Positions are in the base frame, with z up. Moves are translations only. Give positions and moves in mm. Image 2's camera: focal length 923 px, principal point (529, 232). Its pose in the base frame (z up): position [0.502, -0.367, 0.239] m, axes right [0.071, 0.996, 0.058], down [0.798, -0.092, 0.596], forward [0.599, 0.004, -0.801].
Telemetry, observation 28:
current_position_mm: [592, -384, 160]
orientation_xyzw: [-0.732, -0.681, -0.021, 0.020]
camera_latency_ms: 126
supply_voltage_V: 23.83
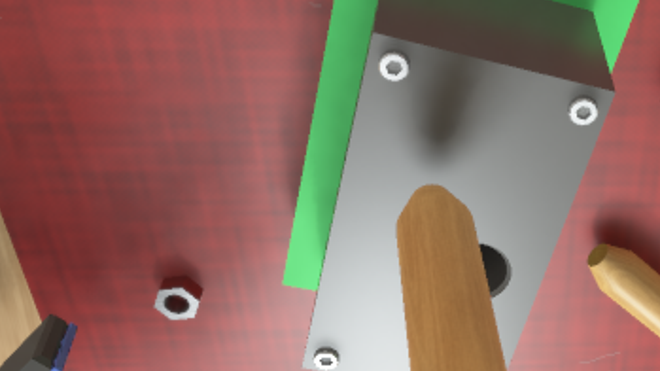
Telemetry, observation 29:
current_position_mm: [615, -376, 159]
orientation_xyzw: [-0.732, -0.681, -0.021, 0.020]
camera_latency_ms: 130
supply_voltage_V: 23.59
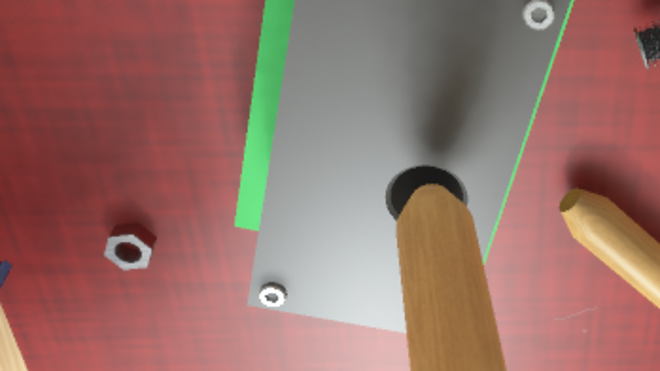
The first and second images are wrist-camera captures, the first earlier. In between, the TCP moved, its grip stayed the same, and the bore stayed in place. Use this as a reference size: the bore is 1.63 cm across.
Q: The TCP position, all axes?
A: [615, -376, 159]
